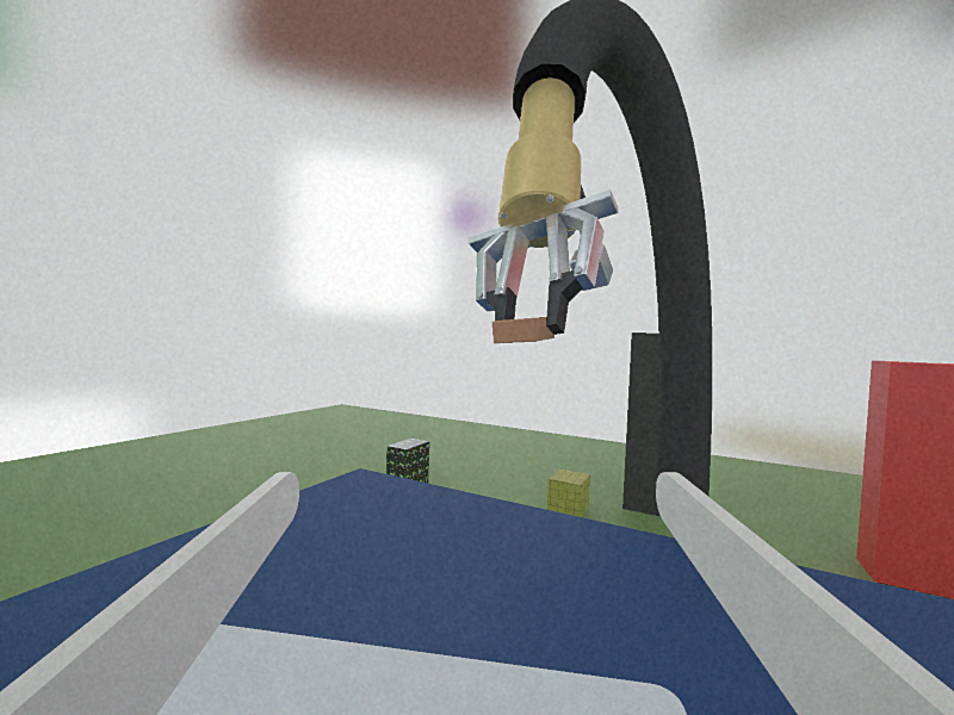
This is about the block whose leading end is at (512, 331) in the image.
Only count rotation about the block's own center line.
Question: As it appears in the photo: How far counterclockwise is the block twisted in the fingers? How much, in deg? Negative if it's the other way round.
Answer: -6

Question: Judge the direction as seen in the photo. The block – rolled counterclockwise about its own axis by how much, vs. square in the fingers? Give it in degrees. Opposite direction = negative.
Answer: -6
